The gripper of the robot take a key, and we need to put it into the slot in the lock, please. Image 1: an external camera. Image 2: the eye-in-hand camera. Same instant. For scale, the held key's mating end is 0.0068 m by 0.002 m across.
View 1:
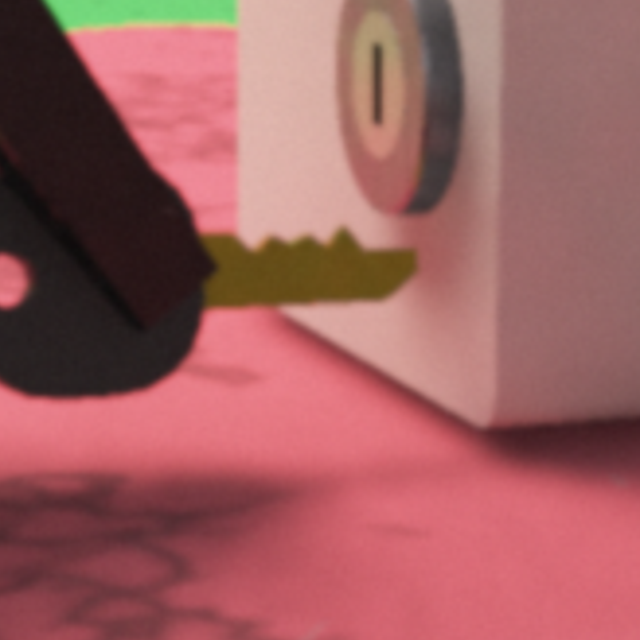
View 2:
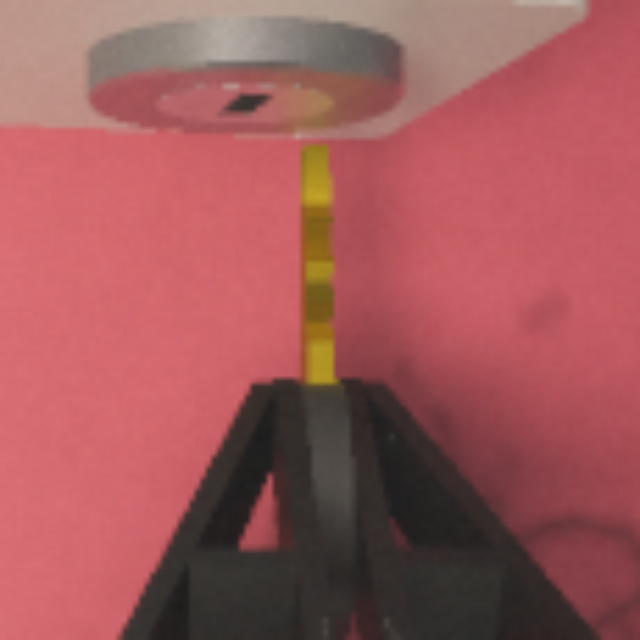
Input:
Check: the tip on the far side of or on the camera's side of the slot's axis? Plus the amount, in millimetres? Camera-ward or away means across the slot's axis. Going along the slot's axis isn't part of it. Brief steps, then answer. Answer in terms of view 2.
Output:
View 2: tip at (315, 147), slot at (245, 104)
View 1: tip at (413, 260), slot at (377, 84)
Let g be the gap along the axis, d the offset away from view 2's camera, and s the offset to the right in view 2
s ≈ 5.3 mm
In view 2 it looks 3.6 mm out along the axis: 0.98 g + 0.22 d = 3.6
In view 1 it looks 15.0 mm across the axis (down is positive): 0.99 d - 0.15 s = 15.0
Solving: g = 0.1 mm, d = 16.0 mm
Answer: Far side, 16.0 mm
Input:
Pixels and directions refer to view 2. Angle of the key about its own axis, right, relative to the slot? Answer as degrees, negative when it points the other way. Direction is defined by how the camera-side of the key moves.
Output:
-12
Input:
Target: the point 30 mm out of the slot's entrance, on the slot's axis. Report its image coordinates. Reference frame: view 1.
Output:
(33, 92)
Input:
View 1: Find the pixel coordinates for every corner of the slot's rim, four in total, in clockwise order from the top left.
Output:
(373, 41), (383, 45), (382, 127), (372, 123)
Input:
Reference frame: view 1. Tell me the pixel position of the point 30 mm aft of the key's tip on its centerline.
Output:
(64, 277)
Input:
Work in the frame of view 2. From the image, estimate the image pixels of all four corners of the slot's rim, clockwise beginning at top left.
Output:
(216, 113), (241, 92), (275, 94), (248, 115)
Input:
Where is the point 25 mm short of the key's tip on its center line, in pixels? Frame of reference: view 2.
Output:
(319, 463)
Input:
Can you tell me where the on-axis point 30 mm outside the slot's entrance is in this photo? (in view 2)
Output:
(248, 525)
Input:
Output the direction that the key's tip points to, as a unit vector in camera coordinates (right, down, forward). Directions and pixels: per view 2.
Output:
[0.00, -0.99, 0.15]
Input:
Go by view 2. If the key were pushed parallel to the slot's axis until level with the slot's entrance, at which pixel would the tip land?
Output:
(315, 146)
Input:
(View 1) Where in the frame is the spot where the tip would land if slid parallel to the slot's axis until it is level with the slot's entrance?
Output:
(415, 260)
